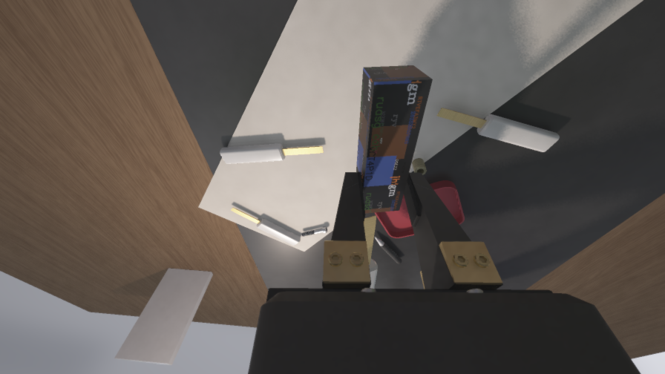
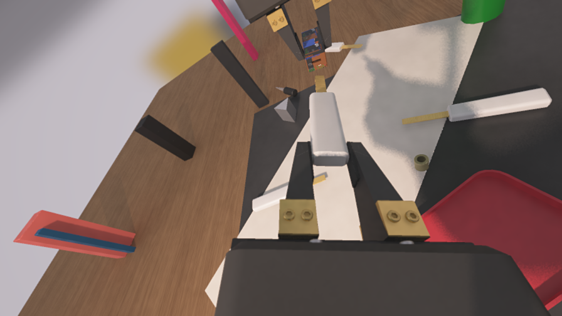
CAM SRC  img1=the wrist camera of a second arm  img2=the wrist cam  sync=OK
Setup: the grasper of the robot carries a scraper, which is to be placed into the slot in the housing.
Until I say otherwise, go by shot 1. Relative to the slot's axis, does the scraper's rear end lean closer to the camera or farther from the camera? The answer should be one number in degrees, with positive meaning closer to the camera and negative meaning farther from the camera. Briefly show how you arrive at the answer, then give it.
Tip at (370, 217)
20 mm back along its center line: (367, 236)
If it were straight, that would be at (367, 234)
The difference has a component of 2.6 px closer to the camera
At about 1.0 px/mm, that's 2.6 / 1.0 = 2.6 mm
Its rear end leans asin(2.6 / 20) = 7° that way, so its tip points farther from the camera
Answer: 7

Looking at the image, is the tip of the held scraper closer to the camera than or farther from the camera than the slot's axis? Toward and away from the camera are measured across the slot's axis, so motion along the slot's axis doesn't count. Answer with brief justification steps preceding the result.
Shot 1: tip at (370, 217), slot at (376, 200)
Shot 2: tip at (319, 75), slot at (316, 61)
Let g be the gap along the axis, d the offset away from shot 1's camera, and s the offset to the right in shot 1
s ≈ -2.2 mm
In shot 1 it looks 12.7 mm out along the axis: 0.72 g - 0.69 d - 0.01 s = 12.7
In shot 2 it looks 15.9 mm out along the axis: 0.42 g + 0.85 d - 0.31 s = 15.9
Solving: g = 23.6 mm, d = 6.2 mm
Answer: Farther

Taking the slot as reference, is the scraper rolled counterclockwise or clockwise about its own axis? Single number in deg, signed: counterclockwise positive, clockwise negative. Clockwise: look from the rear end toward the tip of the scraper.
-16
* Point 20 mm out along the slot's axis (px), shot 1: (372, 221)
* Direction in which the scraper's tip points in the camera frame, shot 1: [0.00, -0.83, -0.55]
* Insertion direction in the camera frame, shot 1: [-0.01, -0.75, -0.66]
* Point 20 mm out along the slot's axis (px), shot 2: (317, 69)
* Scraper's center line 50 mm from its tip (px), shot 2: (321, 95)
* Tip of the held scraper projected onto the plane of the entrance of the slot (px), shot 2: (317, 66)
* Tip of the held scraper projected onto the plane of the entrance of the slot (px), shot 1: (373, 194)
